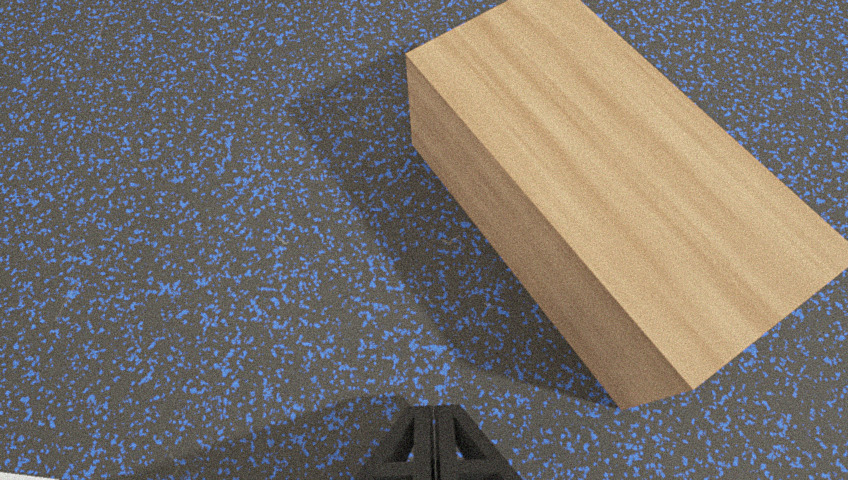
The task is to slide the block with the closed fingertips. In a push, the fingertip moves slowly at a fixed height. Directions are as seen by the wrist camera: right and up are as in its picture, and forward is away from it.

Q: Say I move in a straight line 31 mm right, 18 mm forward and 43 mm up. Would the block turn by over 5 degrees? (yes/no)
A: no

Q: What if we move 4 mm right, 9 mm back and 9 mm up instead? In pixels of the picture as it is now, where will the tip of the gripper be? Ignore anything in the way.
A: (455, 387)

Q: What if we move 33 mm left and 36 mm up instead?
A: (276, 242)
